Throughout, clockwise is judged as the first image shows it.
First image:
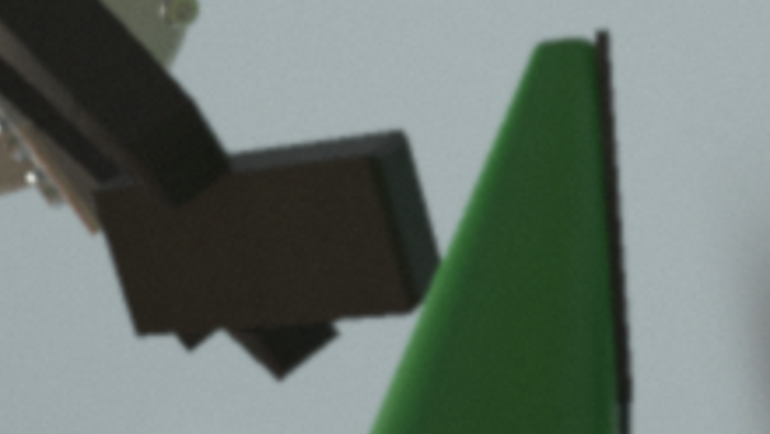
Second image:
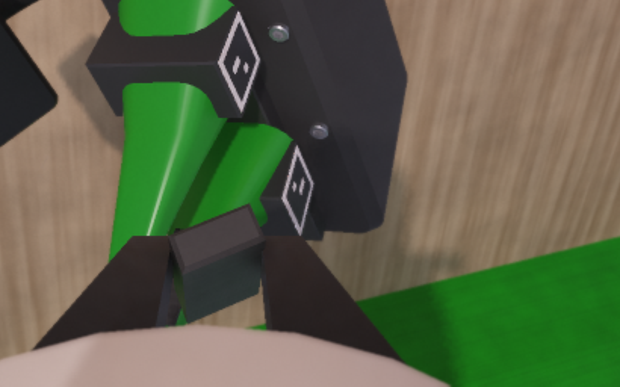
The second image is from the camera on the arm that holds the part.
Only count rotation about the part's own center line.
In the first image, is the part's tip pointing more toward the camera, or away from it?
toward

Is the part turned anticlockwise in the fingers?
no

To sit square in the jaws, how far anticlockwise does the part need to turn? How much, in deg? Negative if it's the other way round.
+22
